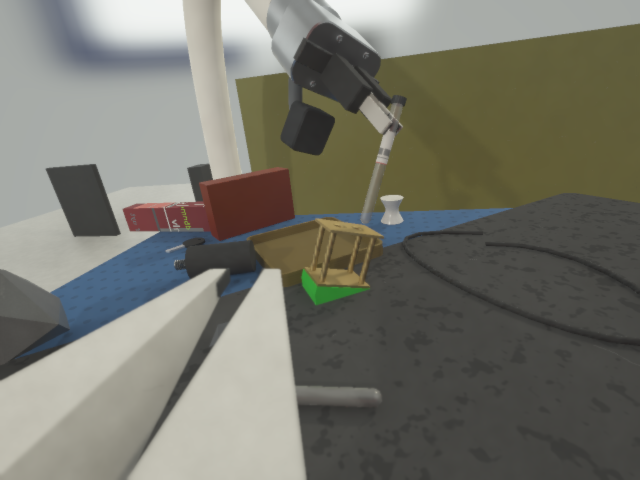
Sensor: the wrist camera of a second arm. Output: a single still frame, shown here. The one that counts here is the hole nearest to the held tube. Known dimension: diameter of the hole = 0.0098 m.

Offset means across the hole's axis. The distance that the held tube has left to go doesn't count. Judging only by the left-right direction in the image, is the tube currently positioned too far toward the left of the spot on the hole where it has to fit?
No
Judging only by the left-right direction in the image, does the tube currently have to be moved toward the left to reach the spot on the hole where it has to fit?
Yes
